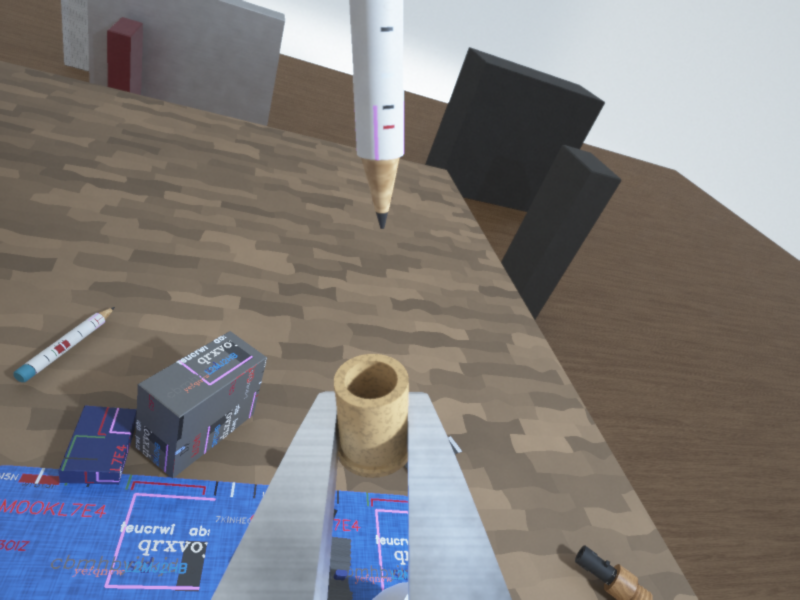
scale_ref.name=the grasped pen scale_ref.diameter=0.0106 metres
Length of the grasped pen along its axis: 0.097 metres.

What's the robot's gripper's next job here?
Tilt the grasped pen's tail end 6 deg toward the viewer, pivoting on its leading end. Shift the grasped pen 4 mm to the left and 26 mm toward the viewer. Then guide it straight in.
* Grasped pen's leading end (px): (382, 228)
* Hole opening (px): (371, 379)
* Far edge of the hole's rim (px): (370, 360)
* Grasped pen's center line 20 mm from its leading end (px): (380, 145)
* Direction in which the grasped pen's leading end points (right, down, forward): [0.01, 0.86, 0.51]
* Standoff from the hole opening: 25 mm
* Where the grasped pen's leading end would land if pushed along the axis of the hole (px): (384, 309)
